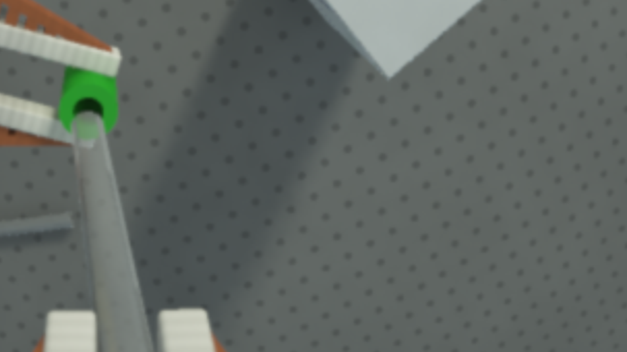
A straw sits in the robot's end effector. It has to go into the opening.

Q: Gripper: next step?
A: Swing the straw's rear end 4° left, pivoting on its tip. Move the straw 5.6 mm away from the camera. Then slide it straight in.
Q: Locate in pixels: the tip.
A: (87, 127)
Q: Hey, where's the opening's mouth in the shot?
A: (88, 111)
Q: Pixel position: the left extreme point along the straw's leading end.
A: (71, 126)
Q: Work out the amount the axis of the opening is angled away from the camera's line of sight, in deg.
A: 20
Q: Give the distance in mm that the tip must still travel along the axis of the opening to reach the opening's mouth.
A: 25.1 mm
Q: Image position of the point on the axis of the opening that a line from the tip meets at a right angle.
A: (86, 152)
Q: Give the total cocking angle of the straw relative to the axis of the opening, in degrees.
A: 4
